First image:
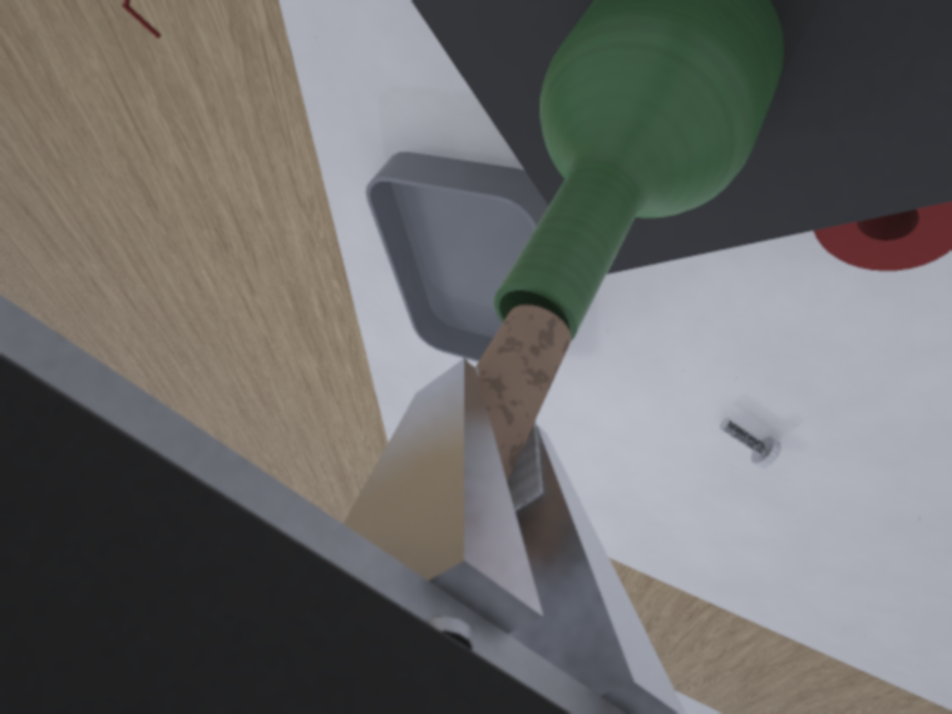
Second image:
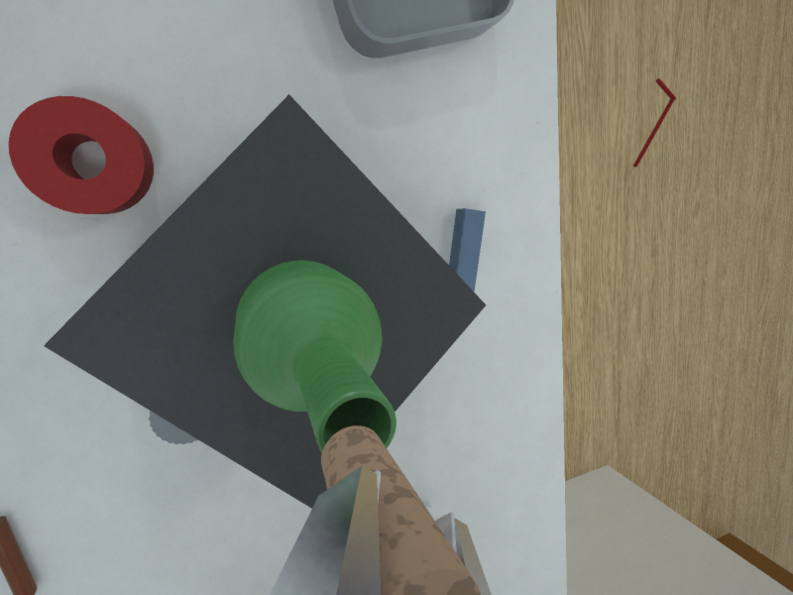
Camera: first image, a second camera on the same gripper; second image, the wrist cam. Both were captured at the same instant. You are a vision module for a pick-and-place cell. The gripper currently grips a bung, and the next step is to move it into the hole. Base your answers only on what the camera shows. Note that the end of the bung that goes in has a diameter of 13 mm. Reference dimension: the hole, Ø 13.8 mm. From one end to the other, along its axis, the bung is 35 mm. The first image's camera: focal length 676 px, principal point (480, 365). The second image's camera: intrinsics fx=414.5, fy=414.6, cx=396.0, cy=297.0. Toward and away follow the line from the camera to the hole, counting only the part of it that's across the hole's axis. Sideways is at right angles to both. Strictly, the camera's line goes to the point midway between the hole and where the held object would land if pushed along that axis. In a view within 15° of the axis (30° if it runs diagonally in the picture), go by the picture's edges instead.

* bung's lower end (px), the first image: (539, 329)
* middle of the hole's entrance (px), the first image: (533, 318)
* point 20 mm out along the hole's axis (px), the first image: (486, 403)
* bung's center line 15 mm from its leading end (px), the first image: (503, 395)
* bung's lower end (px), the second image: (352, 455)
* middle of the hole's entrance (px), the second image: (358, 430)
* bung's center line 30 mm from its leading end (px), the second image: (410, 585)
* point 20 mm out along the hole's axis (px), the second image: (390, 492)
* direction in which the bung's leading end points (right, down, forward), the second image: [-0.33, -0.18, 0.92]
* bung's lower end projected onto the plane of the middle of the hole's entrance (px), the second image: (347, 444)
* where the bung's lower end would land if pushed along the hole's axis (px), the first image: (547, 314)

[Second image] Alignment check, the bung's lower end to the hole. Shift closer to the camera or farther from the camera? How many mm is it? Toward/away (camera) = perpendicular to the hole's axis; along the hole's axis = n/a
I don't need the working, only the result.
closer, 1.7 mm

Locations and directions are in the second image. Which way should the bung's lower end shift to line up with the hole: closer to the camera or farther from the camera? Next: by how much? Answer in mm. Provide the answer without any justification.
closer, 1.7 mm

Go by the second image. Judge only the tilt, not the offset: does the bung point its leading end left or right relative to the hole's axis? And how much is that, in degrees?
0 degrees

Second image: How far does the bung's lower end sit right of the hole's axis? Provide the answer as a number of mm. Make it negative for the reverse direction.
-3.0

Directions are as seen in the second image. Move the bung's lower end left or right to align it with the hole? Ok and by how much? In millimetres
right, 3.0 mm

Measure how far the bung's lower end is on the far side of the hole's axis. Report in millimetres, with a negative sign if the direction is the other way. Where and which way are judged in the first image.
-3.0

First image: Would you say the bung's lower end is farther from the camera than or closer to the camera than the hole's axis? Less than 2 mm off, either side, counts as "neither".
closer
